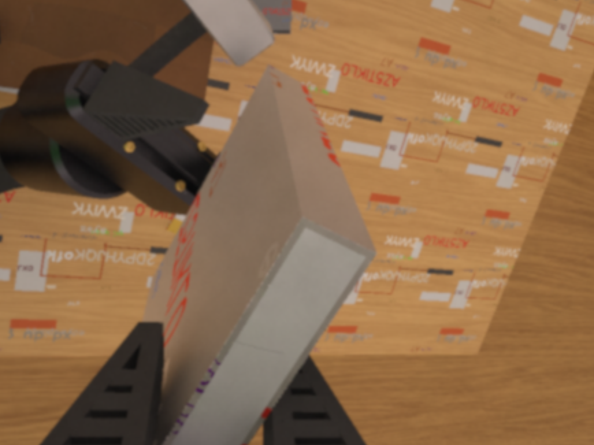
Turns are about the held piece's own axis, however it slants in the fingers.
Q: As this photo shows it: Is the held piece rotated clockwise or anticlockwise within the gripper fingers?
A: Clockwise
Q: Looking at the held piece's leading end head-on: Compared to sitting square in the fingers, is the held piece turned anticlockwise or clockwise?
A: Anticlockwise
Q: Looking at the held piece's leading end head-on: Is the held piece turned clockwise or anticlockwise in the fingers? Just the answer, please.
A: Anticlockwise
